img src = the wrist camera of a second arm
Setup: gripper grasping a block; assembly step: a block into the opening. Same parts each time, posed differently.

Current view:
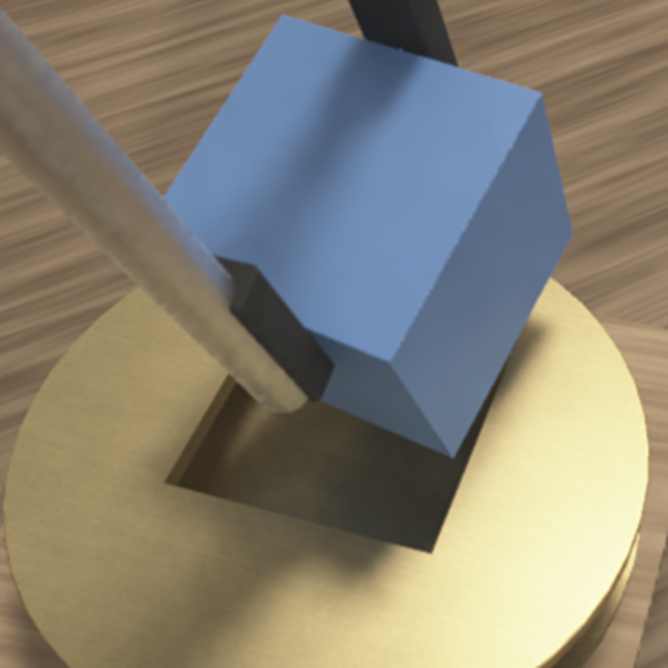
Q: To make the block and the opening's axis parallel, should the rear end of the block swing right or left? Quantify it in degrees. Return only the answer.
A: Right, 13°
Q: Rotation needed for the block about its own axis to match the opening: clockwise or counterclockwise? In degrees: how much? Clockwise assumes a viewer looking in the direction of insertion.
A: Counterclockwise, 12°
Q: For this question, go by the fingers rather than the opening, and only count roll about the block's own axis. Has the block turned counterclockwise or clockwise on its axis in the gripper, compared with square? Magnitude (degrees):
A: Clockwise, 8°

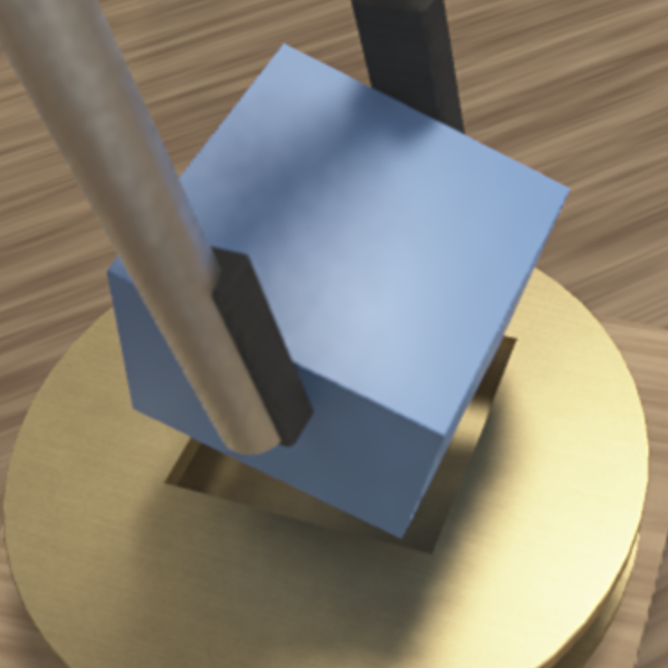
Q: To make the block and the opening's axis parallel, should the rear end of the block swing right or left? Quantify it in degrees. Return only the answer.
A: Left, 11°
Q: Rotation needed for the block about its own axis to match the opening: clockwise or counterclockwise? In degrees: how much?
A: Counterclockwise, 4°
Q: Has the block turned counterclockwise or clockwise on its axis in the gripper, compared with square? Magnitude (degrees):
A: 0°

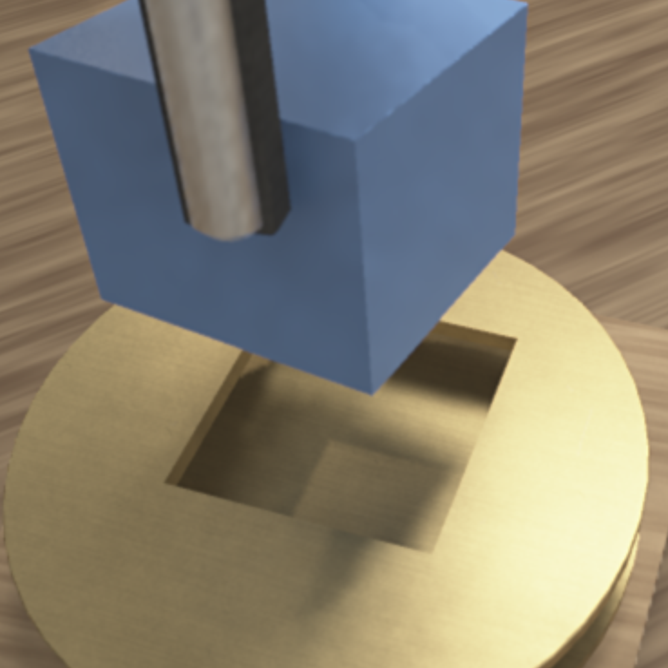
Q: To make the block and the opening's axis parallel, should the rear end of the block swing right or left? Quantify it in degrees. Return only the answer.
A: Left, 6°
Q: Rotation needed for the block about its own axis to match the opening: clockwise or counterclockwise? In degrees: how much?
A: Counterclockwise, 8°
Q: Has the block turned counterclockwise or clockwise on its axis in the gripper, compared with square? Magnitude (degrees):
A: Clockwise, 16°

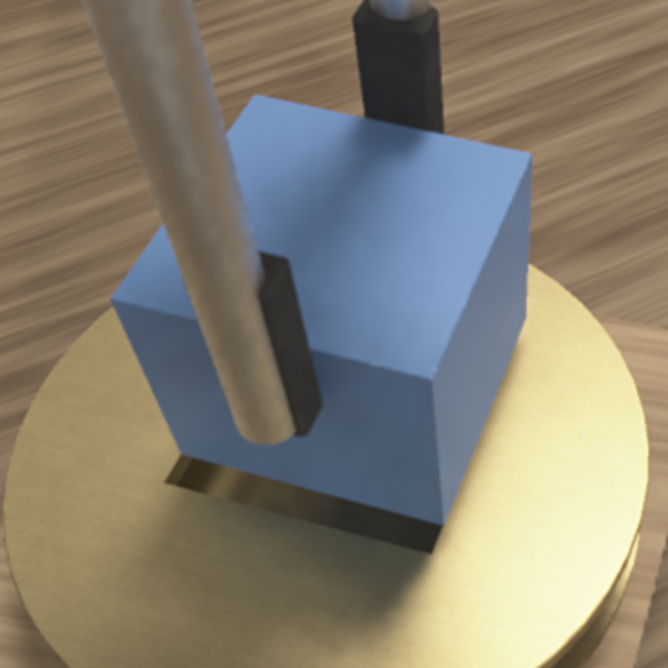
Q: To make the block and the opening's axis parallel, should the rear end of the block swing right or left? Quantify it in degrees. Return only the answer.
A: Left, 1°
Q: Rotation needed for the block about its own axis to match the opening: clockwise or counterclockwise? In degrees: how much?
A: 0°
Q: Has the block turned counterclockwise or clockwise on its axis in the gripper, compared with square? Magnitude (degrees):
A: 0°

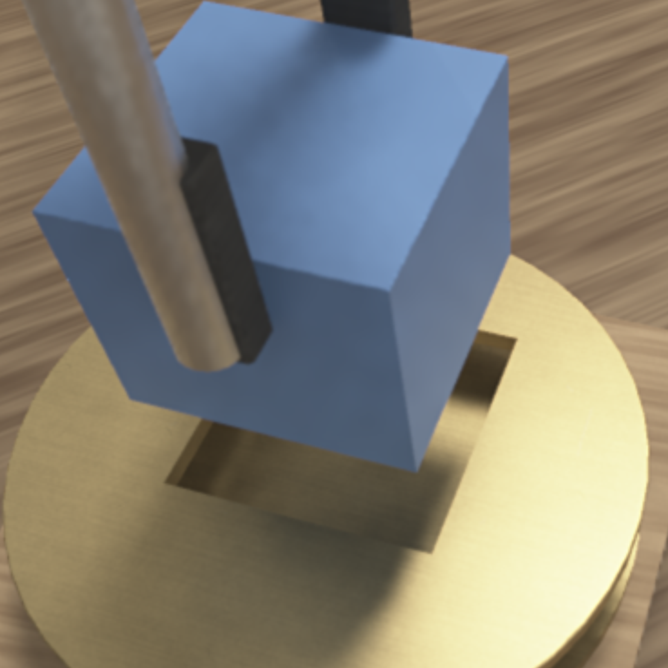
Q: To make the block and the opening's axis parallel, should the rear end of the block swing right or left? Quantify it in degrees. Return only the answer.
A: 0°
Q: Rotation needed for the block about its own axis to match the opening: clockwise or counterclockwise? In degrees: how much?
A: 0°
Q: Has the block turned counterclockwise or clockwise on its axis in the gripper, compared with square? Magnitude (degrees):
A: 0°

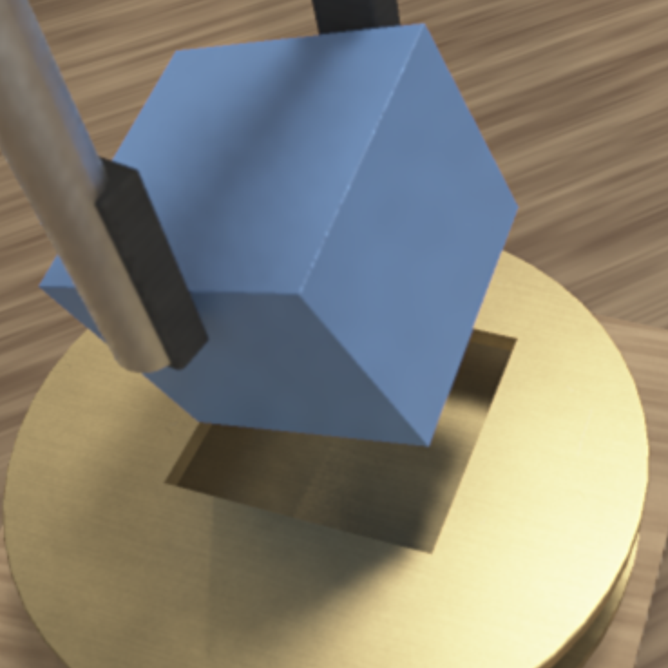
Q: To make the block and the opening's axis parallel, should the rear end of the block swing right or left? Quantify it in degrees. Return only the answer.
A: Right, 21°
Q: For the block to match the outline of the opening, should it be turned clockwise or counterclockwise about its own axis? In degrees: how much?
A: Counterclockwise, 2°
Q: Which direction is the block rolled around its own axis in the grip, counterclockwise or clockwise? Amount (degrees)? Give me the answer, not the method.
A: Counterclockwise, 6°

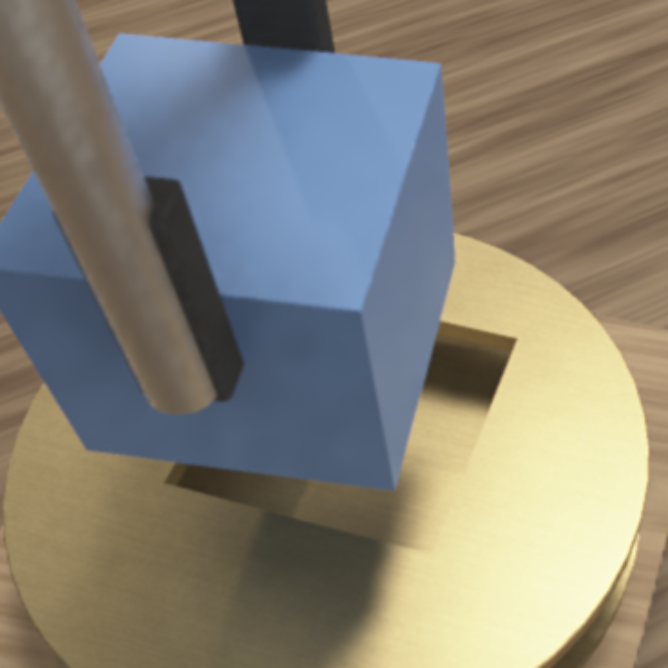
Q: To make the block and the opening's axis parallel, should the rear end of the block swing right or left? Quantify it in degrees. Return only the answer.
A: 0°
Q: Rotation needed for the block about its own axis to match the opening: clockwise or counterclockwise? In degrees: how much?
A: Clockwise, 8°
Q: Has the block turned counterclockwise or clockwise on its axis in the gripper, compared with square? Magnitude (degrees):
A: Clockwise, 1°
